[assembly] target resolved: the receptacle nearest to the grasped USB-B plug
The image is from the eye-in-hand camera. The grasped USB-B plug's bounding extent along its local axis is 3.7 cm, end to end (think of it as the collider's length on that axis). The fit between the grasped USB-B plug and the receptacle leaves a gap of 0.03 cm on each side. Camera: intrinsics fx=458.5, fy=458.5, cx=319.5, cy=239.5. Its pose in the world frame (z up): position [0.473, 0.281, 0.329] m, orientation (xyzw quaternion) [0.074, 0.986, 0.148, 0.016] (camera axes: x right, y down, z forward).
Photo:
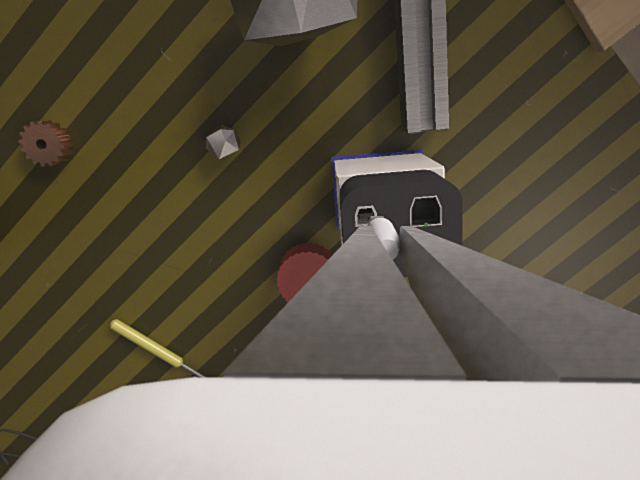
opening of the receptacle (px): (365, 216)
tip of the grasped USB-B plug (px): (376, 223)
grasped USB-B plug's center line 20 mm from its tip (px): (381, 236)
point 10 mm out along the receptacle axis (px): (367, 221)
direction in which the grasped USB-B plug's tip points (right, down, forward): [0.01, -0.29, 0.96]
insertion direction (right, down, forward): [0.01, -0.29, 0.96]
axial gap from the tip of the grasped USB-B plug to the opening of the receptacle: 21.8 mm
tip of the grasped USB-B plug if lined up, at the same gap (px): (370, 228)
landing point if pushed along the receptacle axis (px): (371, 212)
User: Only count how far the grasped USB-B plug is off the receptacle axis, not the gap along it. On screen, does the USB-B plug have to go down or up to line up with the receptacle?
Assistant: Down
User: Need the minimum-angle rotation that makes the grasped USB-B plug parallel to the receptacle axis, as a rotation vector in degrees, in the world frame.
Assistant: [0, 0, 0]
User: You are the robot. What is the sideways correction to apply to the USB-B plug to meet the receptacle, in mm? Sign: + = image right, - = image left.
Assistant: -2.8 mm
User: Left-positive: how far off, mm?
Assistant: -2.8 mm
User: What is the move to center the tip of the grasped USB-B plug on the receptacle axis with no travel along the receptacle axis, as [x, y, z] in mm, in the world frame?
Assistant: [3.1, 1.5, 0.0]
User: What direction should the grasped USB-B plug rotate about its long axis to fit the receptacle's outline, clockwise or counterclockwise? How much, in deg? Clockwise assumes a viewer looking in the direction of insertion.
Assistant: 5 degrees counterclockwise
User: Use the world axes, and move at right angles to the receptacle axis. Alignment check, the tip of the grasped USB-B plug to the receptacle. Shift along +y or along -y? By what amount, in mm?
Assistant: 1.5 mm +y
